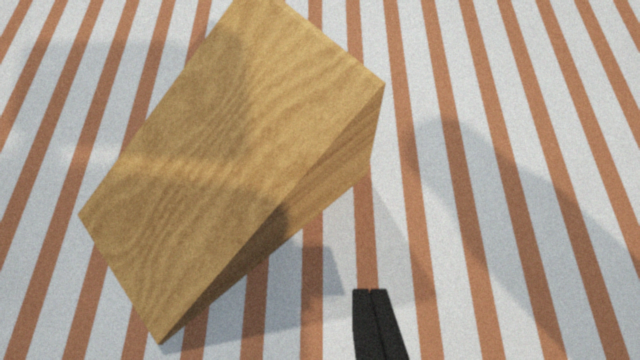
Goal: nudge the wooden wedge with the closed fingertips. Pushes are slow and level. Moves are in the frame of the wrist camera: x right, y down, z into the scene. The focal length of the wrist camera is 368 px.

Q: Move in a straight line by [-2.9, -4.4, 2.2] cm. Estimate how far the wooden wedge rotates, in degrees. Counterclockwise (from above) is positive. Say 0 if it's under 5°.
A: 15

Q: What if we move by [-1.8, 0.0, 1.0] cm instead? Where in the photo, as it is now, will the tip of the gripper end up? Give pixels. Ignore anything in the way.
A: [299, 296]

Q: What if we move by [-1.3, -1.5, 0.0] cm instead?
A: [316, 248]

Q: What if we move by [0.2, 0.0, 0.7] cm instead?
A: [371, 301]
